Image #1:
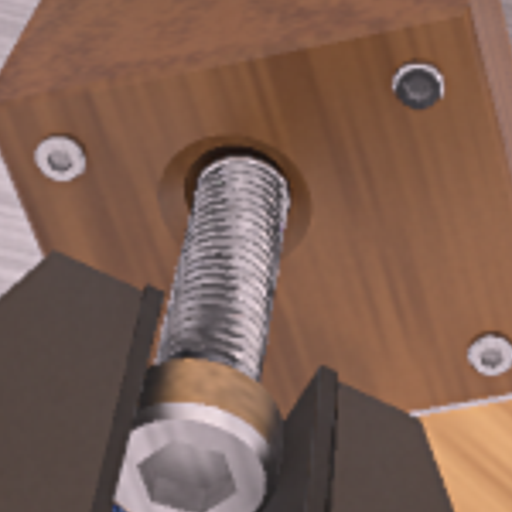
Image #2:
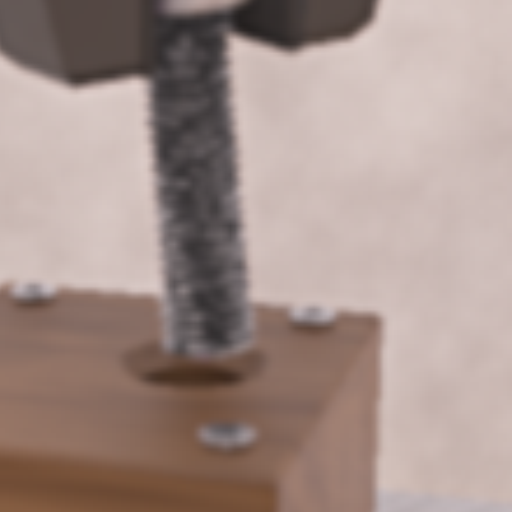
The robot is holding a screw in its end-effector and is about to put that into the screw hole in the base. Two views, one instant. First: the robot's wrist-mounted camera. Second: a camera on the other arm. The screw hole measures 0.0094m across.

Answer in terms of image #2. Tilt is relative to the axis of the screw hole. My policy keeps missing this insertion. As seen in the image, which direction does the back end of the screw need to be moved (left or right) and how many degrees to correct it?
Right, 5 degrees

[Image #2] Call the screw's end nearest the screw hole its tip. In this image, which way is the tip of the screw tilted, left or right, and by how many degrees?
Right, 5 degrees

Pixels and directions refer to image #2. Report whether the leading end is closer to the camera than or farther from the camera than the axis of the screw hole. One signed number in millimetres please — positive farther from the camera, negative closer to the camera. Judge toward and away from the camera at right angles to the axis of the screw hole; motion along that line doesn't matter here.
-2.0

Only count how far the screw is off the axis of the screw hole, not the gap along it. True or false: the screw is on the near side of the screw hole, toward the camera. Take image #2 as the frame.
True

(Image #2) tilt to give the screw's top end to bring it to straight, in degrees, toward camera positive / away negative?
+2°

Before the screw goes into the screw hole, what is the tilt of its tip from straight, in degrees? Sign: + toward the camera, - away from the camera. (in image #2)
+2°

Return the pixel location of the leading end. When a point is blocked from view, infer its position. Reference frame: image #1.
(243, 194)

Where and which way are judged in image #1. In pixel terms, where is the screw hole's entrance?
(234, 204)

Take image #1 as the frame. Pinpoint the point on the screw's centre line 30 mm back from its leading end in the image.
(196, 429)

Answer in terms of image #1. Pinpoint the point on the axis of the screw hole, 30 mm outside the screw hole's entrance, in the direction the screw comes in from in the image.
(179, 405)

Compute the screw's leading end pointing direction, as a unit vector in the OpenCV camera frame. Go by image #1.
[0.01, -0.62, 0.78]

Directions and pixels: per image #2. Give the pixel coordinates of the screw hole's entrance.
(193, 362)

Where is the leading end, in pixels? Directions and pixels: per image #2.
(210, 346)

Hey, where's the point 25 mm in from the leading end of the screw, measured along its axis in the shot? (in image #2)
(186, 56)

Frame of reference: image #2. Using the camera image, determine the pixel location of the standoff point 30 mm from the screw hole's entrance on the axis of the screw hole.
(196, 18)

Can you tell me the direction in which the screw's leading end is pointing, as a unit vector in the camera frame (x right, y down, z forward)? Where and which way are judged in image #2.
[0.12, 0.93, 0.34]

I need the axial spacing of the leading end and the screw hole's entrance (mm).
2.2 mm

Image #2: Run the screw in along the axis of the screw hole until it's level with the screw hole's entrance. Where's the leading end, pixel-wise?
(209, 370)

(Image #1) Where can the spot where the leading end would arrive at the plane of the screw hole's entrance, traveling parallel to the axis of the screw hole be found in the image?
(246, 181)

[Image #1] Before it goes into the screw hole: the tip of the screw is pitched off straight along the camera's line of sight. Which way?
Toward the lens
